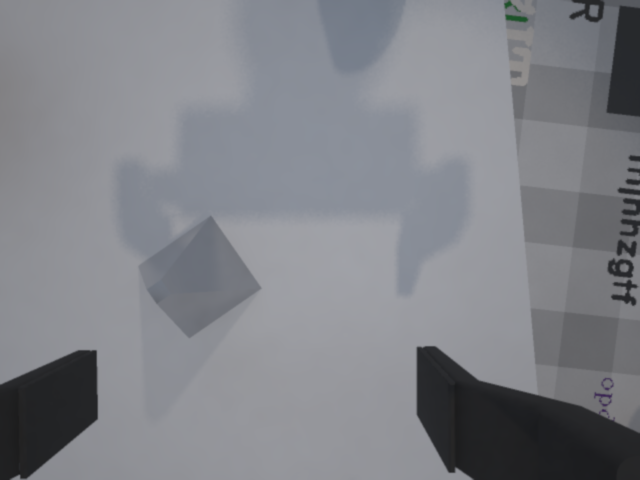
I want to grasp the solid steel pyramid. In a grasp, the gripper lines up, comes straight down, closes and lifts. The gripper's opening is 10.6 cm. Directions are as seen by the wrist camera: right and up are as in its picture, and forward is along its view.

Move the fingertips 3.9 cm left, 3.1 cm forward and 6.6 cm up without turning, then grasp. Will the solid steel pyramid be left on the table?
Yes
